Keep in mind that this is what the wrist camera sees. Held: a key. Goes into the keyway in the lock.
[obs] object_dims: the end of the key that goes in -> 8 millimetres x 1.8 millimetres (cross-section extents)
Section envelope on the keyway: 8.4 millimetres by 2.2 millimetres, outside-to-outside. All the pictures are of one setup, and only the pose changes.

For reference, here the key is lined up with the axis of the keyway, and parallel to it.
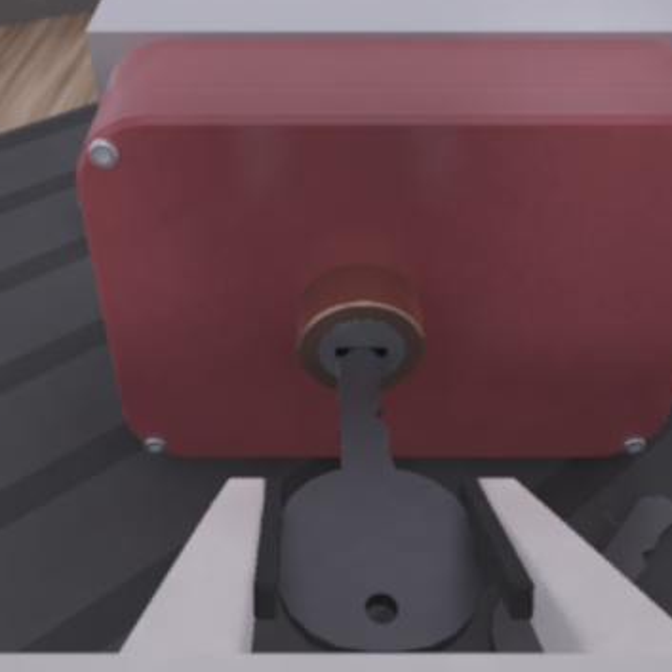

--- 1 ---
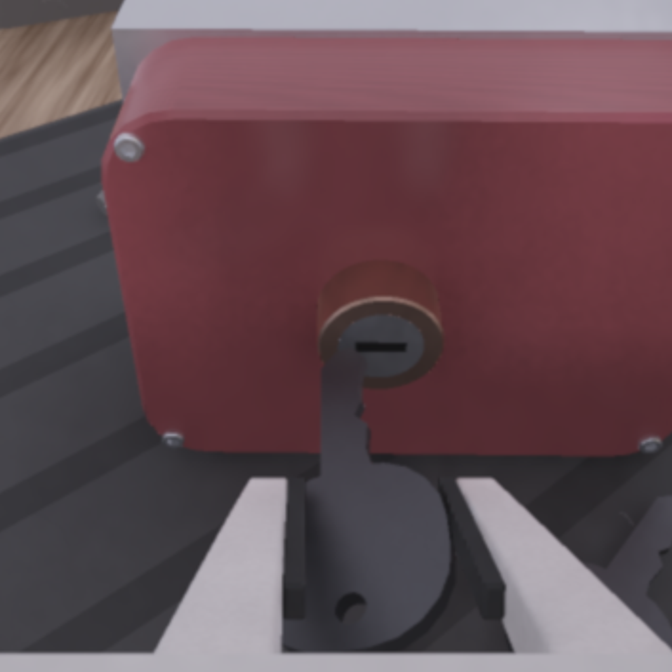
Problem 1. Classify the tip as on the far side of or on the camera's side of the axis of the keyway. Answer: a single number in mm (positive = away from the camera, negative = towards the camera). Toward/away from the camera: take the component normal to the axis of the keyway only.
-0.5
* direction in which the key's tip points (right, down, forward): [0.01, -0.64, 0.77]
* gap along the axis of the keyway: 1.5 mm
